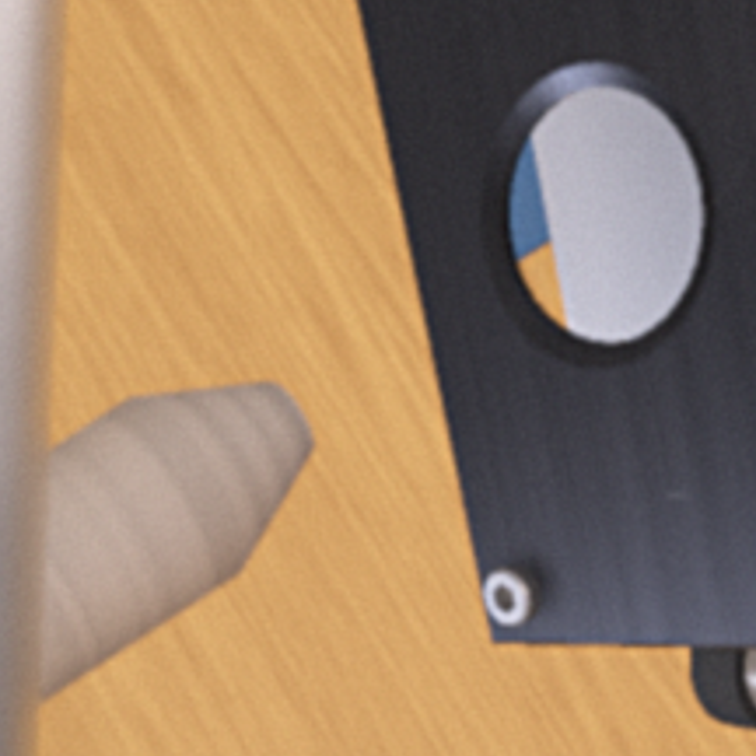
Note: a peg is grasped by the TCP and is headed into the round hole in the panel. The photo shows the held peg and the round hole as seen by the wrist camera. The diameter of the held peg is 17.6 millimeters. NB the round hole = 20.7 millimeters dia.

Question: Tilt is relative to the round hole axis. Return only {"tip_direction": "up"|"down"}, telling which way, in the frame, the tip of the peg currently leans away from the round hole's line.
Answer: {"tip_direction": "up"}
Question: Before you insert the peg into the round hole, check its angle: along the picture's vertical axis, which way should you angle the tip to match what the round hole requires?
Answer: Down
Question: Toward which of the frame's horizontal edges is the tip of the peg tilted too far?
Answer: Toward the top edge
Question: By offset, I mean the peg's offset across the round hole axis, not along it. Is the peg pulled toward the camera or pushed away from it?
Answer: pushed
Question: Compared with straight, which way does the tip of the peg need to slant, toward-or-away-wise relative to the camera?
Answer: Away from the camera
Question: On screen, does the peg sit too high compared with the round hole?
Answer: No
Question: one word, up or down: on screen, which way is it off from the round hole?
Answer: down
